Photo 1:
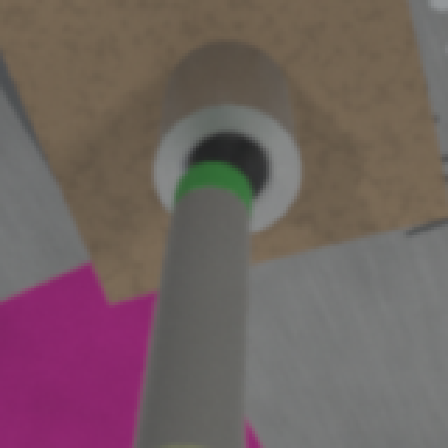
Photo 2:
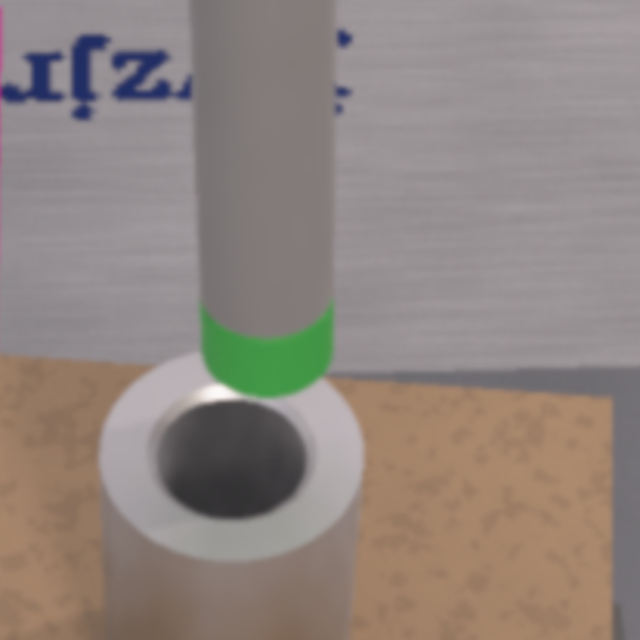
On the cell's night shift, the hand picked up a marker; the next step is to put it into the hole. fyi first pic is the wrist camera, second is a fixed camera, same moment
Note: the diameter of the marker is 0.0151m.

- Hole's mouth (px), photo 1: (227, 173)
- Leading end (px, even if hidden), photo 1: (213, 194)
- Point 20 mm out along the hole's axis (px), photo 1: (228, 215)
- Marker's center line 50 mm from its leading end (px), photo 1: (198, 347)
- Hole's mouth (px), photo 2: (232, 452)
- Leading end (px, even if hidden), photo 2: (267, 354)
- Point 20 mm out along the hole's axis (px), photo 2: (234, 346)
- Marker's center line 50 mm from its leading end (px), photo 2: (263, 30)
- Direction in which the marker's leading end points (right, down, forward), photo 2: [-0.02, 0.70, 0.71]
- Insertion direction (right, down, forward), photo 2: [-0.06, 0.66, 0.75]
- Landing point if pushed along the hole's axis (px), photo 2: (264, 441)
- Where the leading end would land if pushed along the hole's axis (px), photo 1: (214, 160)
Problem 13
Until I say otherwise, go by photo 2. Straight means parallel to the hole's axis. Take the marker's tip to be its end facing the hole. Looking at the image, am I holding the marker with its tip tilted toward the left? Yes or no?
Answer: No
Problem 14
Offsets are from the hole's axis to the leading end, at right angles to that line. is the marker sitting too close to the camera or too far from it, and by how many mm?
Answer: too far from the camera, 1.7 mm
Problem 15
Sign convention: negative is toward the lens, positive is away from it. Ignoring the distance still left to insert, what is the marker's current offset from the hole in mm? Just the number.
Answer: 1.7
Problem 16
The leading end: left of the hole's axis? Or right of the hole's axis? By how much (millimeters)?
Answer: Right, 3.8 mm
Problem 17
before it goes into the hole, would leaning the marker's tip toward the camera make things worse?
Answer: yes
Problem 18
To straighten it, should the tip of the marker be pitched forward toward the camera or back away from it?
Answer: The tip should be pitched back away from the camera.
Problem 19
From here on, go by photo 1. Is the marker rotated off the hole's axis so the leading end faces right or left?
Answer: Right
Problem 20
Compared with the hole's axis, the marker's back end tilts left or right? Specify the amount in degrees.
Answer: Left, 2°
